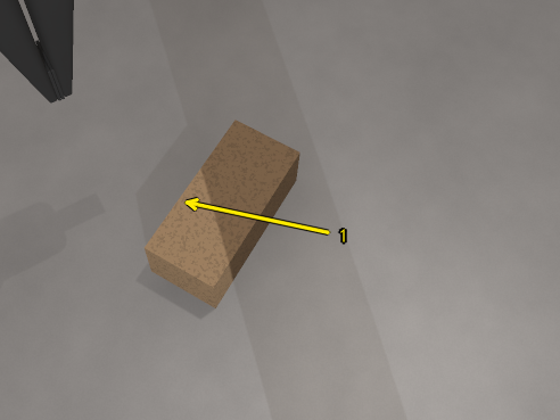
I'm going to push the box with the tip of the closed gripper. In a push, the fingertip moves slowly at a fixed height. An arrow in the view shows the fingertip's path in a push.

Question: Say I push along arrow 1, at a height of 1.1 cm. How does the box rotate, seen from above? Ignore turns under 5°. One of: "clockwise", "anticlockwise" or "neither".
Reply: anticlockwise
